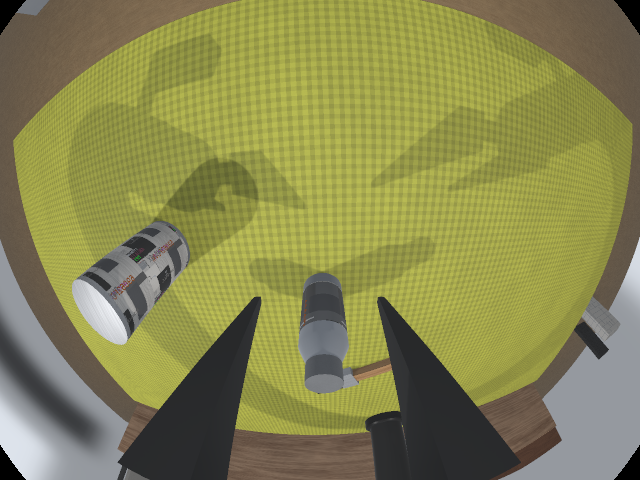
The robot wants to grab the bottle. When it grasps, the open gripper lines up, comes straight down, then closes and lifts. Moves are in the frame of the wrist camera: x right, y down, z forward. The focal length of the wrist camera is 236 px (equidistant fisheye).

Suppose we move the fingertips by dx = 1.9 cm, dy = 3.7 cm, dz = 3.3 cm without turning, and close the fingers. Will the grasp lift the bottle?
No.

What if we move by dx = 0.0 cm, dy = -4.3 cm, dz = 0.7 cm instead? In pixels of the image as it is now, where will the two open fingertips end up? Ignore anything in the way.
[263, 226] and [375, 227]

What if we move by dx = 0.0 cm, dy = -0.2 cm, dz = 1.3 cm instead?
[265, 291] and [372, 291]
